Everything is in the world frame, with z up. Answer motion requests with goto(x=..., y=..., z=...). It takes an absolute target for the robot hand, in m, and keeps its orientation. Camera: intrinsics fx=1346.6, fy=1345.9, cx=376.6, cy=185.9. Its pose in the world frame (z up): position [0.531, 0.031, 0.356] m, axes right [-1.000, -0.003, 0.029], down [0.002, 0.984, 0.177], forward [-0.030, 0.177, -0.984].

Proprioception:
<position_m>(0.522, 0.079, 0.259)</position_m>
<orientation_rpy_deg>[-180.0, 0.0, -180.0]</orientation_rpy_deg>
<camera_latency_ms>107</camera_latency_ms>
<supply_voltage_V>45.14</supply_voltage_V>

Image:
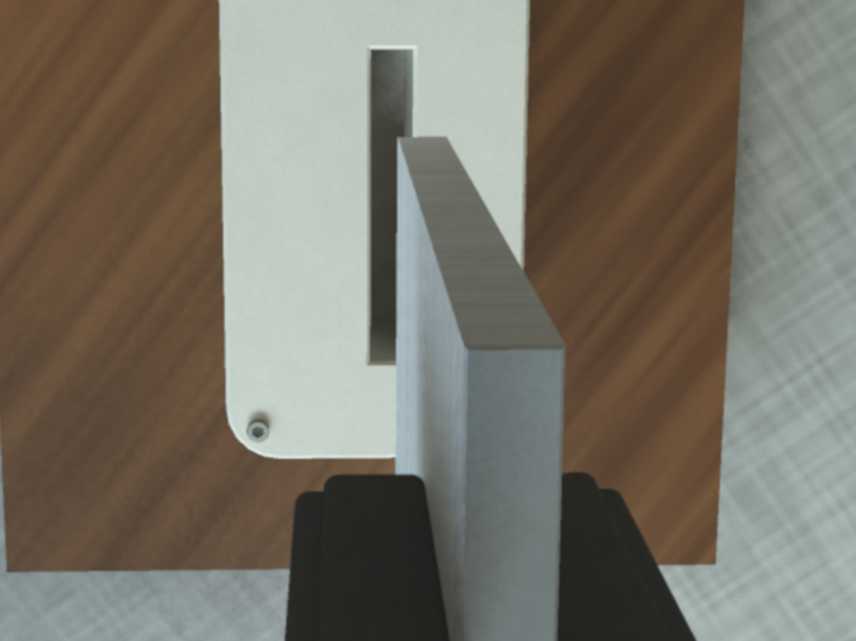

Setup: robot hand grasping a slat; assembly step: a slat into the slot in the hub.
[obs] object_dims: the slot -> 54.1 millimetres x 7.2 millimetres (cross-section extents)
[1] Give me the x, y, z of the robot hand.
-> (0.522, 0.079, 0.259)

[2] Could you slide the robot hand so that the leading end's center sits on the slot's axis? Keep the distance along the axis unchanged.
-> goto(x=0.522, y=0.076, z=0.259)

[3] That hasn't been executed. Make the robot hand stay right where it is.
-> goto(x=0.522, y=0.079, z=0.259)
